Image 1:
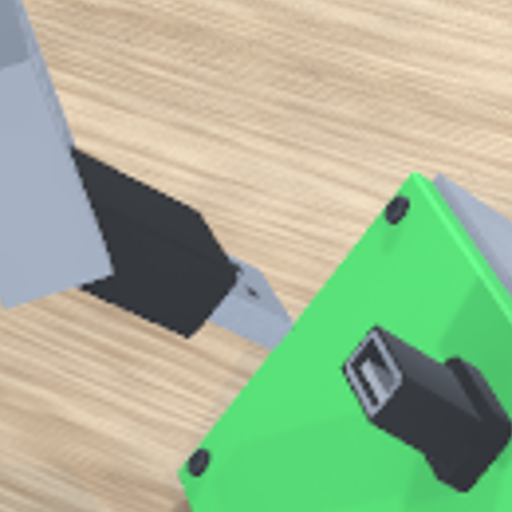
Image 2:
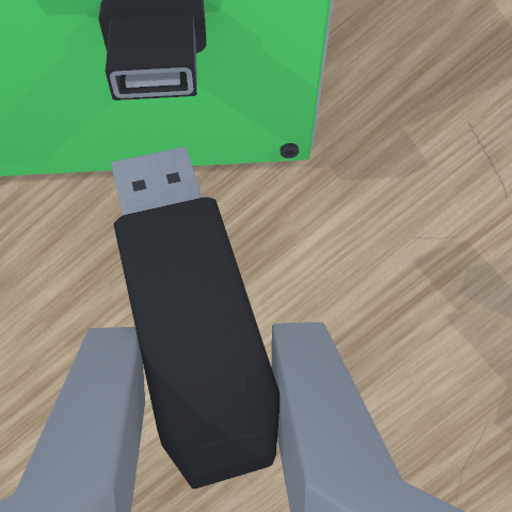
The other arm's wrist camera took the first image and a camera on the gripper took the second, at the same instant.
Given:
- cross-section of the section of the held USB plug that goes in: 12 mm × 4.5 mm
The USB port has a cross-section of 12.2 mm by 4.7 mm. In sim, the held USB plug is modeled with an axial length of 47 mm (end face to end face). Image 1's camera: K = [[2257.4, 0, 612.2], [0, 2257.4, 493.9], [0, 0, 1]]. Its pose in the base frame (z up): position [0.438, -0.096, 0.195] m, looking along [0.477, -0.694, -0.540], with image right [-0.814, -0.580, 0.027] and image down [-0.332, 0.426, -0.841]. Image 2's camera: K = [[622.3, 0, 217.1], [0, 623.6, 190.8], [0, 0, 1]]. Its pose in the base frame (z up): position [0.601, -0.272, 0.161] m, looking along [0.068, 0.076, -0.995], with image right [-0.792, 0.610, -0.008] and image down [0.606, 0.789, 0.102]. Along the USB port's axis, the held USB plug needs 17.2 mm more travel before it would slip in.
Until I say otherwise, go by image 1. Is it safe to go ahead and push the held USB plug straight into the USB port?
No. Tilt the held USB plug's tail end 4 degrees up in the image and 13 degrees farther from the camera, pivoting on its leading end. Twist it 3 degrees counterclockwise, as seen from its tail end. Then slide it straight in.
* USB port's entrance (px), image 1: (373, 372)
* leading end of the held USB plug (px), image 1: (267, 310)
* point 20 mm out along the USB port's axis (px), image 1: (249, 299)
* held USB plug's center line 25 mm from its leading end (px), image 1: (111, 234)
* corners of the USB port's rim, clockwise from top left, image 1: (371, 336), (397, 381), (374, 410), (349, 364)
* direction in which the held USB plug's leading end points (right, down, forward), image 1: [0.60, 0.29, 0.74]
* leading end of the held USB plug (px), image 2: (149, 161)
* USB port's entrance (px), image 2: (152, 83)
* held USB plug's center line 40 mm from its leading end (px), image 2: (216, 410)
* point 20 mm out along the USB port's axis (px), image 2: (149, 176)
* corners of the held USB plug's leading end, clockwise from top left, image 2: (110, 161), (185, 145), (186, 162), (114, 178)
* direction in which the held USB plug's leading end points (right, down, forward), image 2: [-0.27, -0.79, 0.55]
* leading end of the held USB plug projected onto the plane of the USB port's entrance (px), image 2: (152, 83)
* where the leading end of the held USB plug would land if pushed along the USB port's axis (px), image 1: (373, 372)
